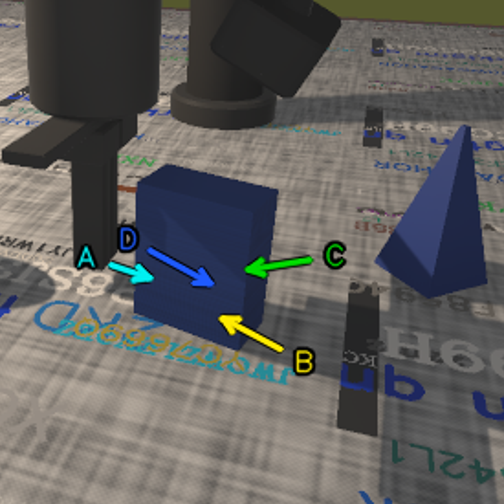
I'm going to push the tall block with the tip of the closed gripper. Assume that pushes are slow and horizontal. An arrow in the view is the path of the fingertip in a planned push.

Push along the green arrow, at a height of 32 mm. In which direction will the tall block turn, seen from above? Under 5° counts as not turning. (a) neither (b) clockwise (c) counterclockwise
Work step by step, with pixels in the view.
The push goes from (309, 260) to (248, 269).
In the view, it goes mostly left.
The center of mass is at (201, 255).
The push's line passes below the center of mass.
Pushing left, below the center of mass, turns it clockwise.
Answer: b
